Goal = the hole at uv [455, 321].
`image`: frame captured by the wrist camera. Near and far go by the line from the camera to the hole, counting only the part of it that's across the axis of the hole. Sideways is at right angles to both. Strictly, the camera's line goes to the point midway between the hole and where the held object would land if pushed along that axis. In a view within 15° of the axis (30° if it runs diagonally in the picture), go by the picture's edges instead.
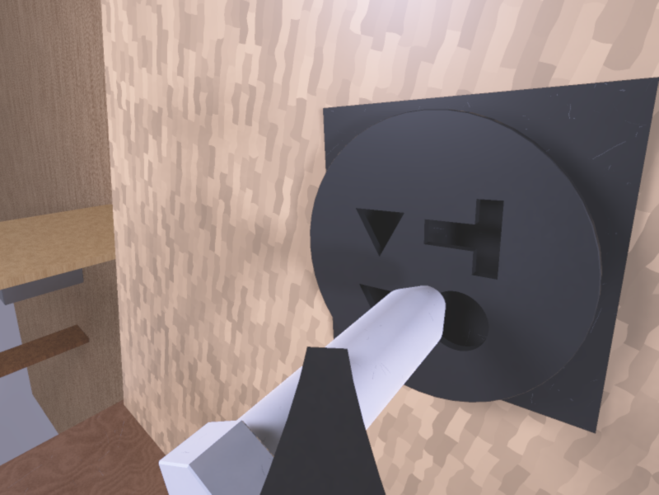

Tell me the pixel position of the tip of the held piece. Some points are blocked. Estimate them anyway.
(428, 302)
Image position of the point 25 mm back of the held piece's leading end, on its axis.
(404, 326)
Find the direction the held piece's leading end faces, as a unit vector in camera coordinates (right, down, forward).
[0.61, -0.33, 0.72]
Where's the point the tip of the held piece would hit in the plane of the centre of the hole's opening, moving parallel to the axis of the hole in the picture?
(451, 282)
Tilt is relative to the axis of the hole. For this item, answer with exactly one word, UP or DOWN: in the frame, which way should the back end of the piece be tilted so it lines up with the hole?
UP
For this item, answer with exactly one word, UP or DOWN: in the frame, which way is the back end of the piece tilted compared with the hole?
DOWN
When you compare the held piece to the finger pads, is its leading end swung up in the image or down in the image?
up
